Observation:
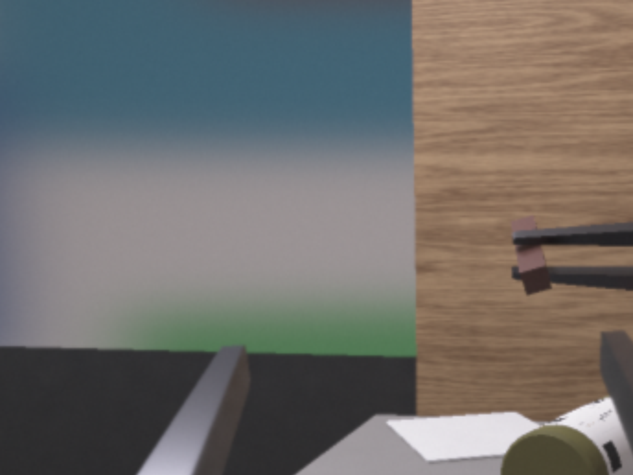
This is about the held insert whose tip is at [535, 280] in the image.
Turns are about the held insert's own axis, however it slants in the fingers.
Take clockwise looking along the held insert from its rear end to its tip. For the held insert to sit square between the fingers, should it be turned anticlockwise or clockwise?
anticlockwise
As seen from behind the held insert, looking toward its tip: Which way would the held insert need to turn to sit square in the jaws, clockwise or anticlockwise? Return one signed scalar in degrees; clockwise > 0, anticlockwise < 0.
-17.0
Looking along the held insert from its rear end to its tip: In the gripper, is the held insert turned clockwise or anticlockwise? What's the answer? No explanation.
clockwise
